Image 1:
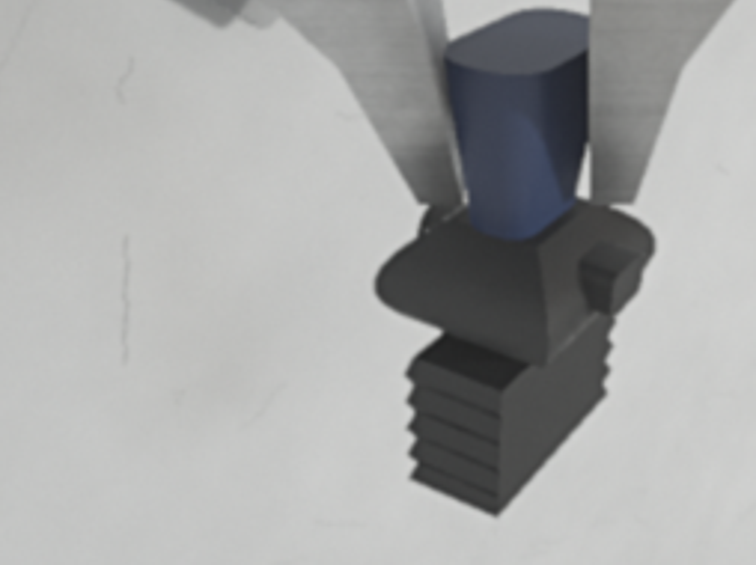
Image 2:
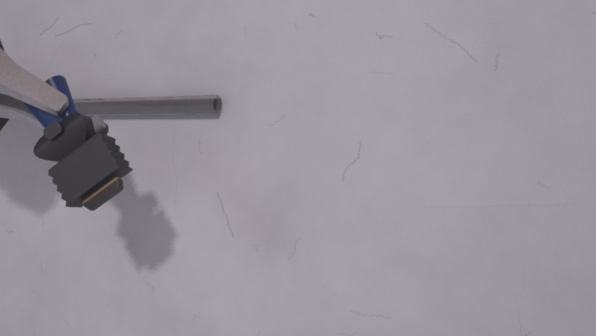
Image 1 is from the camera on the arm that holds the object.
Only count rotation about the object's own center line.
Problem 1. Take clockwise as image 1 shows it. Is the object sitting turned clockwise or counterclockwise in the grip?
Clockwise
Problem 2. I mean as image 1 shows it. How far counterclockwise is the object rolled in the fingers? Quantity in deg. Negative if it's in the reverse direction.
-27.9
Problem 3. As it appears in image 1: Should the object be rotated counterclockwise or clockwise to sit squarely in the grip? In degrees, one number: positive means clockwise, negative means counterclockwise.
-27.9
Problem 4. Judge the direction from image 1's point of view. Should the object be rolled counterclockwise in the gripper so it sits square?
Yes
